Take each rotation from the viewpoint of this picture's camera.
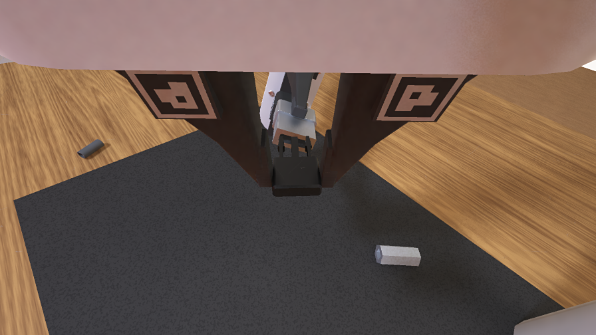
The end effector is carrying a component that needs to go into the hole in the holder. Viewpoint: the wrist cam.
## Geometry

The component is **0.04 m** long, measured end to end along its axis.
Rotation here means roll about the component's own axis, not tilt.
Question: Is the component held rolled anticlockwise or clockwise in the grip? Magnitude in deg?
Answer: 0°

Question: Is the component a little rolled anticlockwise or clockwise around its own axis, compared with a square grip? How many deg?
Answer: 0°
